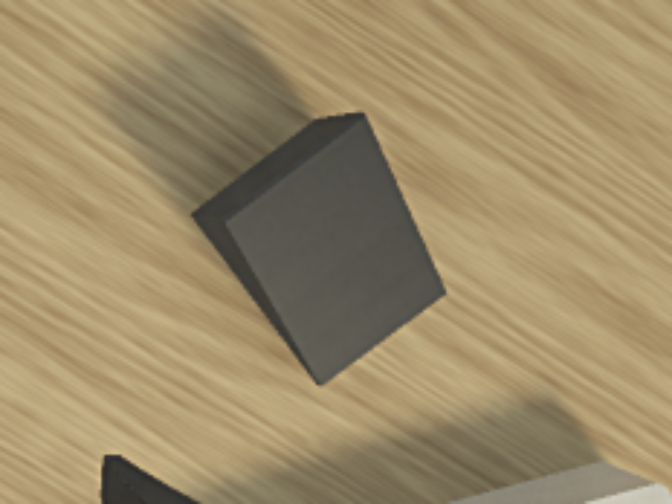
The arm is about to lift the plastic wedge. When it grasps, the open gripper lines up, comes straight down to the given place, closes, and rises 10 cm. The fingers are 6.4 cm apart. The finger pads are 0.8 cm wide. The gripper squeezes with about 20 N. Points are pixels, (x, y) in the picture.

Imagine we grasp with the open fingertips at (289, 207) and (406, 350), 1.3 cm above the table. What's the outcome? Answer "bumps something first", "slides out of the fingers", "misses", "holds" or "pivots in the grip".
bumps something first
